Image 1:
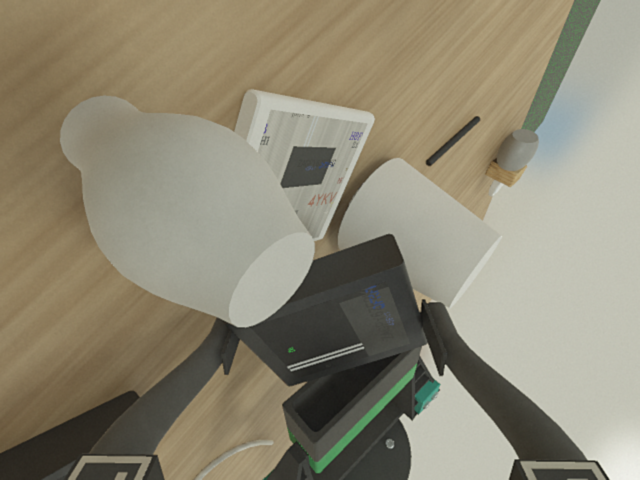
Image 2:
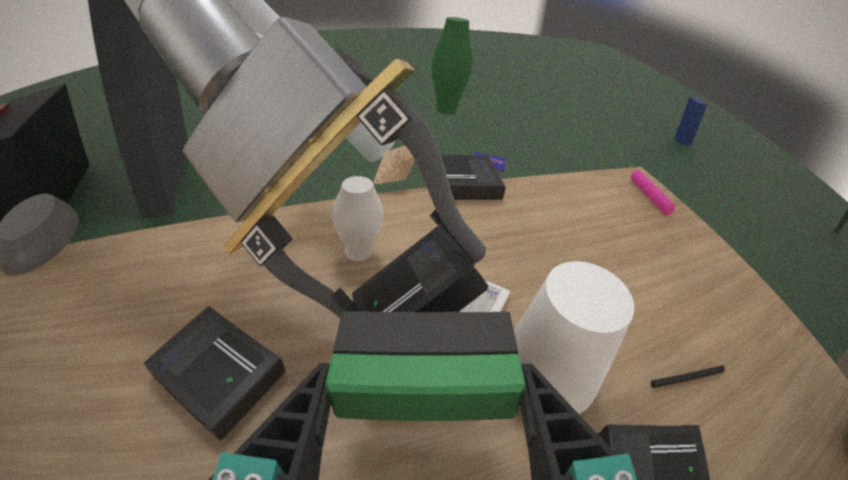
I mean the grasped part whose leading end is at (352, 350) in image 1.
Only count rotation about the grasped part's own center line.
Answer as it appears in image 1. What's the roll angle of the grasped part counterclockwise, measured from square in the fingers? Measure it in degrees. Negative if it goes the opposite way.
10
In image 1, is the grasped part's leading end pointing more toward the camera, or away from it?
away
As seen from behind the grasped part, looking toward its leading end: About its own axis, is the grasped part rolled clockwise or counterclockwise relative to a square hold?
counterclockwise
